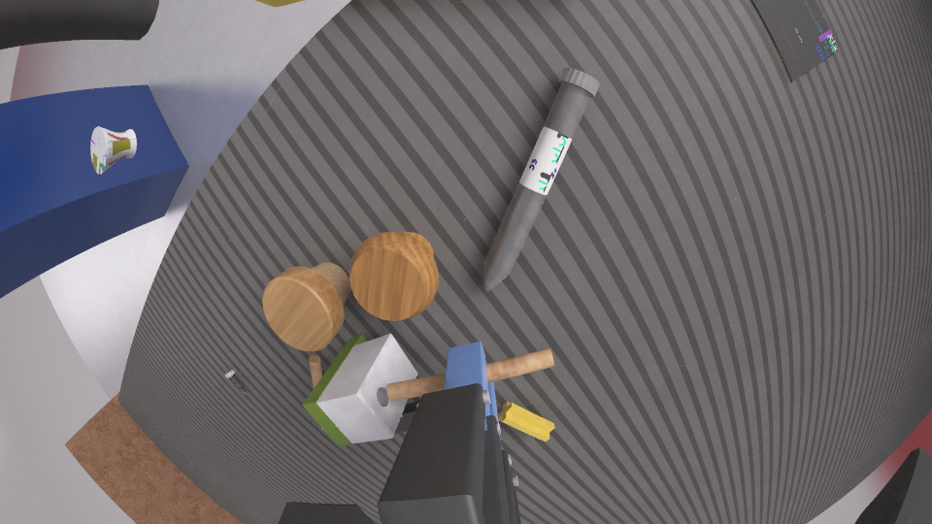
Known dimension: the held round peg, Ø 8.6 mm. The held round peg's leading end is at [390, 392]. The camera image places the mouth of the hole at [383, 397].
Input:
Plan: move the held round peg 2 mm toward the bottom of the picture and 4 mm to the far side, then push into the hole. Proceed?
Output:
No. Swing the held round peg's tail end 4° toward the top of the picture and 12° to the near side, pivoting on its tip. Then make that move, and guide it straight in.
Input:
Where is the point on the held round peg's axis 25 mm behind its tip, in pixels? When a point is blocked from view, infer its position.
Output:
[440, 383]
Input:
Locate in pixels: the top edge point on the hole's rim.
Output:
[380, 387]
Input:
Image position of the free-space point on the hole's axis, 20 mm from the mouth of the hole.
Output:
[416, 389]
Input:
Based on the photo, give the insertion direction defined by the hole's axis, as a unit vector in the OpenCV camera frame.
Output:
[-0.89, 0.36, 0.27]
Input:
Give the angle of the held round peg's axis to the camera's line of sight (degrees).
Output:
68°
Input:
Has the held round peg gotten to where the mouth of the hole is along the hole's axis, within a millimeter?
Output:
No
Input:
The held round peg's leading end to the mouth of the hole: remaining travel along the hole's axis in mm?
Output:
8 mm
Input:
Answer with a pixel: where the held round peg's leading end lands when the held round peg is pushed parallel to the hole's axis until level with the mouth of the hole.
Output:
[377, 395]
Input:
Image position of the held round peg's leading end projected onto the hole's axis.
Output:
[396, 394]
